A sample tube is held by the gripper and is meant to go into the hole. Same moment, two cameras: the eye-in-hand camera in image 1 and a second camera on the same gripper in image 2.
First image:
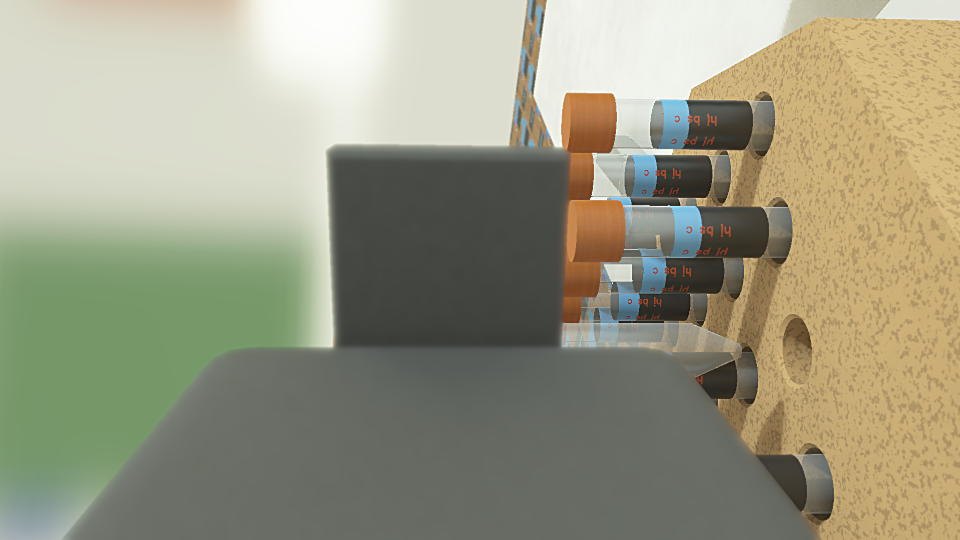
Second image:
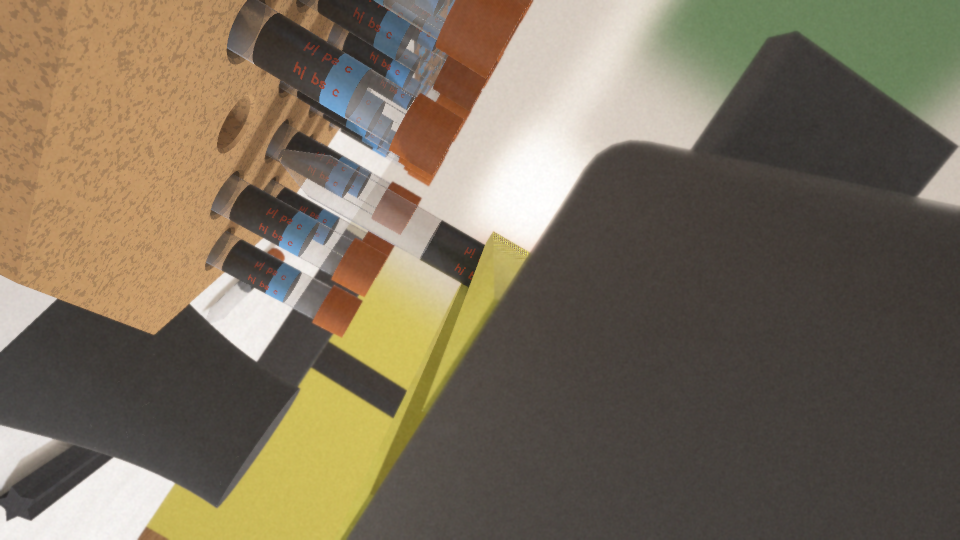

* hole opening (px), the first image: [793, 351]
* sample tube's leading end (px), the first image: [739, 350]
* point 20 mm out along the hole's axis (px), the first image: [713, 351]
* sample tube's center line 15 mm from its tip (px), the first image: [678, 350]
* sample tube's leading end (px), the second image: [281, 154]
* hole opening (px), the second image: [236, 124]
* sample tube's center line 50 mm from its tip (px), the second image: [438, 244]
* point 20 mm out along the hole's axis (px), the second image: [302, 162]
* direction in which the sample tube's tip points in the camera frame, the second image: [-0.86, -0.49, -0.14]
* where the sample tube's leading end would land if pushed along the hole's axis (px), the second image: [233, 127]
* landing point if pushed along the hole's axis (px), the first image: [797, 350]
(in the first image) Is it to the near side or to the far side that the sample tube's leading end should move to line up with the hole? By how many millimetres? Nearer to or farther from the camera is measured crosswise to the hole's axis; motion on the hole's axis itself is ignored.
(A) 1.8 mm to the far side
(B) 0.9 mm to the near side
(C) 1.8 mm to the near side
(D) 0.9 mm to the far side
A
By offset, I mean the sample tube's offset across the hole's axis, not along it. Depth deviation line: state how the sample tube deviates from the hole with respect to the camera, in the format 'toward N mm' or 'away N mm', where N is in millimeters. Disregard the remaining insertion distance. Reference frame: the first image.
toward 1.8 mm
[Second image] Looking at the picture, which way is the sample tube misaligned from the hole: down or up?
Down
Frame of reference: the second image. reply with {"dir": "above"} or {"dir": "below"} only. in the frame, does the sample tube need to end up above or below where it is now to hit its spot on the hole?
{"dir": "above"}
